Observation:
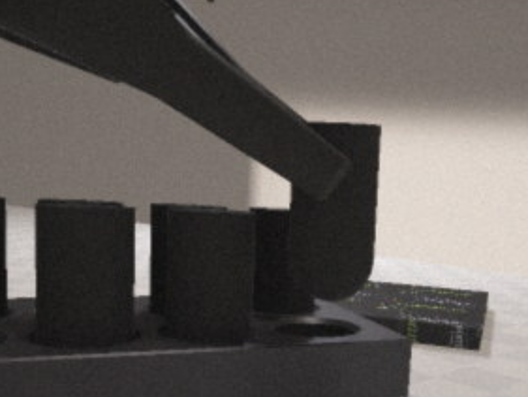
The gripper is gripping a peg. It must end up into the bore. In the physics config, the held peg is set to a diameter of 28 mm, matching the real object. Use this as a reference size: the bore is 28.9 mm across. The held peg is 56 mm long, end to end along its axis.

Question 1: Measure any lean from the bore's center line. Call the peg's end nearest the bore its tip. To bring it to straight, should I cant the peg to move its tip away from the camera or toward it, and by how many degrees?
Tip toward the camera, 3°
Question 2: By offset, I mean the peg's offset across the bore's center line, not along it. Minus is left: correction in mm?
-4.5 mm
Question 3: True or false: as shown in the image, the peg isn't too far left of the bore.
True
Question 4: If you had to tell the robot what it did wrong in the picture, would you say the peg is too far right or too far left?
I'd say it's too far right.
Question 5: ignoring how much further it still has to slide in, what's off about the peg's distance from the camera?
it's too close
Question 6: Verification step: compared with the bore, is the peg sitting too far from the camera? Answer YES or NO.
NO
